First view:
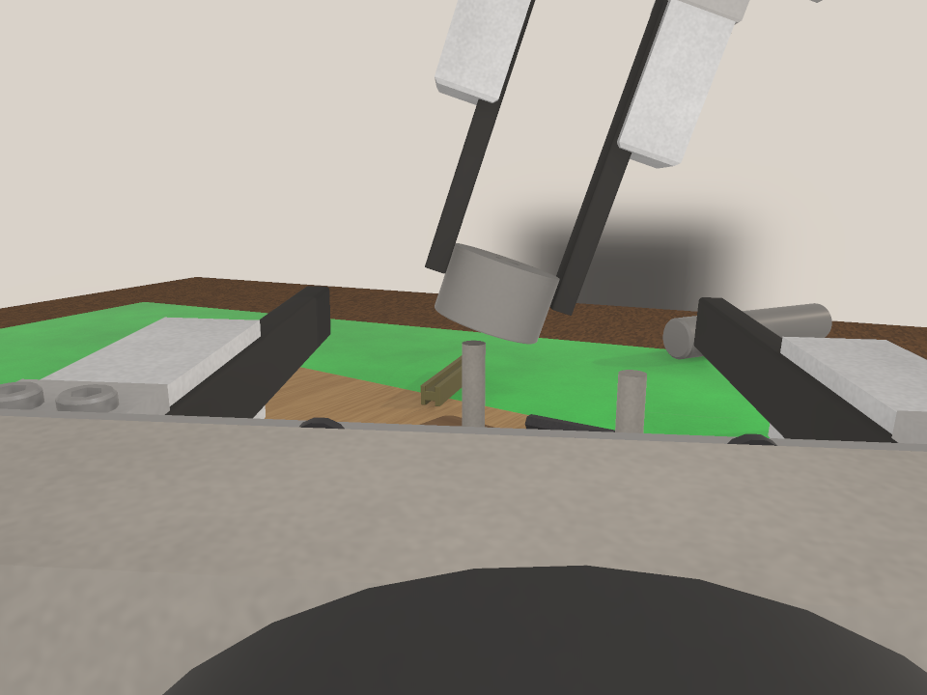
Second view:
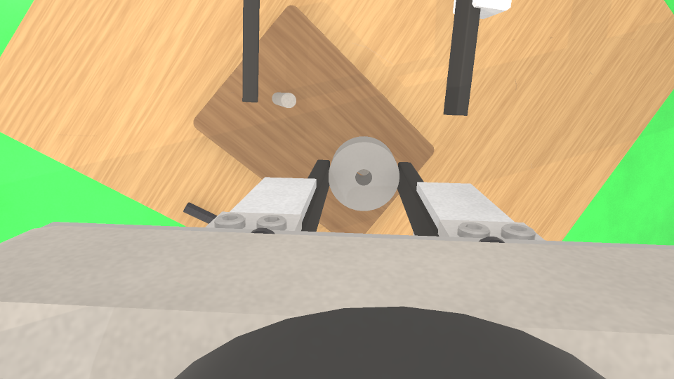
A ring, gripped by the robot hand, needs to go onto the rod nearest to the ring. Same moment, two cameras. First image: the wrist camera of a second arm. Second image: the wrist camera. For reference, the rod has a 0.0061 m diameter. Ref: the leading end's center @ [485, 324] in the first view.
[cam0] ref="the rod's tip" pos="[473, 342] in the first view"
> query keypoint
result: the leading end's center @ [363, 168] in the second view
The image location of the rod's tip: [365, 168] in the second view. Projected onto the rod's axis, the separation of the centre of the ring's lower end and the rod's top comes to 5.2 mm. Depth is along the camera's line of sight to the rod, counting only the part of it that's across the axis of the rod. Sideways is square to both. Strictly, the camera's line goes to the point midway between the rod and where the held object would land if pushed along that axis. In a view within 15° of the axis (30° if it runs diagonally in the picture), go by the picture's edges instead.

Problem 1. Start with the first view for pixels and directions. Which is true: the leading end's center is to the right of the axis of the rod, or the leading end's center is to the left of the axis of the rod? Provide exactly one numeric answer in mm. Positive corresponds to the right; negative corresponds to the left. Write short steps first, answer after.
Leading end at [485, 324], rod at [473, 342]
Gap along the axis ≈ 5.2 mm
Pushed straight on, it lands at [485, 344]
Its miss has a component of 11.5 px to the right
Scale that way ≈ 3.88 px/mm
Offset = 11.5 / 3.88 = 3.0 mm
Final answer: 3.0
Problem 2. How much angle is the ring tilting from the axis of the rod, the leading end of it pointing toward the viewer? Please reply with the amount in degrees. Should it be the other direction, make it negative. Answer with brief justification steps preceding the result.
If it were straight, the ring would be seen about 79° from end-on
It's seen about 81° from end-on
Its rear end leans 81 - 79 = 2° away from the viewer, so its leading end points toward the viewer
Final answer: 2
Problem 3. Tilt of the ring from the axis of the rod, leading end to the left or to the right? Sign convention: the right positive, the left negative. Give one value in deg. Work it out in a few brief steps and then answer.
Leading end at [485, 324]
10 mm back along its center line: [498, 287]
If it were straight, that would be at [485, 285]
The difference has a component of 12.5 px to the right
At about 3.97 px/mm, that's 12.5 / 3.97 = 3.1 mm
Its rear end leans asin(3.1 / 10) = 18° that way, so its leading end points to the left
Final answer: -18
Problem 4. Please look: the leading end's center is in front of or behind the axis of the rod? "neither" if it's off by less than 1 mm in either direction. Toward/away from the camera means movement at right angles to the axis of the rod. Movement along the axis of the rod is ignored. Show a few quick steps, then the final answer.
The first view: leading end at [485, 324], rod at [473, 342]
The second view: leading end at [363, 168], rod at [365, 168]
Let g be the gap along the axis, d the offset away from the first view's camera, and s the offset to the right in the first view
s ≈ 3.0 mm
In the first view it looks 4.8 mm out along the axis: 0.97 g + 0.22 d = 4.8
In the second view it looks 0.2 mm across the axis (down is positive): 0.87 d + 0.49 s = 0.2
Solving: g = 5.3 mm, d = -1.5 mm
Final answer: In front
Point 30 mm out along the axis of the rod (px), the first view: [474, 225]
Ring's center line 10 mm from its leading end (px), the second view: [363, 173]
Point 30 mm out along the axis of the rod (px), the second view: [392, 184]
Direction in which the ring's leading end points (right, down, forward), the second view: [0.06, -0.27, 0.96]
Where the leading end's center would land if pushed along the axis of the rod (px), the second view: [359, 165]
